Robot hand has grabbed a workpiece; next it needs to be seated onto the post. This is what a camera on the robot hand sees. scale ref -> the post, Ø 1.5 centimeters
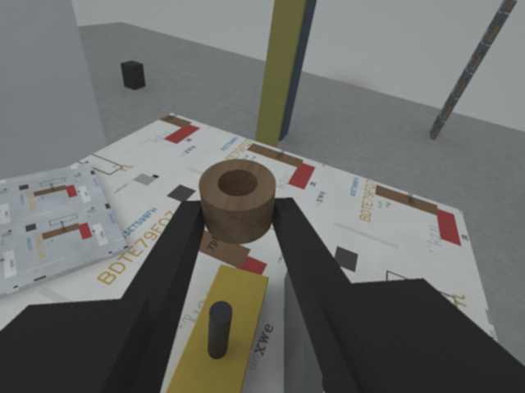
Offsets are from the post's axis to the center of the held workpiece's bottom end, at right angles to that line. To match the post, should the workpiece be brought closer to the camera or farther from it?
Closer
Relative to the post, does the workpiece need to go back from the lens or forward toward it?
Forward toward the lens, 1.9 mm.
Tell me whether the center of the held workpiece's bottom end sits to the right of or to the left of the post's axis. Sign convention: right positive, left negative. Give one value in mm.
4.0
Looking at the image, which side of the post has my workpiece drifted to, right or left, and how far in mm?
Right, 4.0 mm
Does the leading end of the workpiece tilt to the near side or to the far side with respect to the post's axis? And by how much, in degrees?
Far side, 5.3°
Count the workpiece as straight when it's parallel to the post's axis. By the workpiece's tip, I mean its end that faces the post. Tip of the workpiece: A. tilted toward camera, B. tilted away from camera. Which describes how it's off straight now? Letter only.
B
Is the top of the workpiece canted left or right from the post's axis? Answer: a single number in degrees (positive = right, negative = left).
-5.8
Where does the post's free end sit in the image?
(220, 311)
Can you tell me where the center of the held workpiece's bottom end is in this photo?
(238, 216)
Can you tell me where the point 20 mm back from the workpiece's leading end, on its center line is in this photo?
(237, 184)
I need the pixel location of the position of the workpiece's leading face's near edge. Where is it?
(236, 244)
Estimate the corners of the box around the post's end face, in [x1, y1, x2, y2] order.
[209, 300, 232, 323]
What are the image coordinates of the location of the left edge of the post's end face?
(209, 311)
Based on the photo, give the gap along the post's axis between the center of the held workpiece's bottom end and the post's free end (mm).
83.9 mm
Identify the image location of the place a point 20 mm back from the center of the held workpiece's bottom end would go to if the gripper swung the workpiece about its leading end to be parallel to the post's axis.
(243, 182)
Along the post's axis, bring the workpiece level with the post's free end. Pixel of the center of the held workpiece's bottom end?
(227, 309)
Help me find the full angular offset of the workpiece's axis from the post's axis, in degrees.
7.8°
